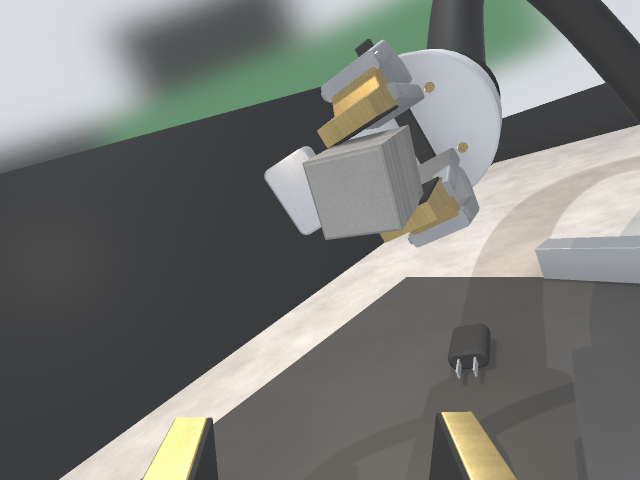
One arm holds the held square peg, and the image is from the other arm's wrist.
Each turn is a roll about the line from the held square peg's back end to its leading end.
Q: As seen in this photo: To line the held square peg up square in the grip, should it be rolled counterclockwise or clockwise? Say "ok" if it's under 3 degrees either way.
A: Counterclockwise
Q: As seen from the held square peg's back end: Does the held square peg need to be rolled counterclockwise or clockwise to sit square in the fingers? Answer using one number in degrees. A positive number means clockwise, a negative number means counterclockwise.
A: 17
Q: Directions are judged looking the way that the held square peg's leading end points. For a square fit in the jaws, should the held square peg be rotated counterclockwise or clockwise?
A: Clockwise
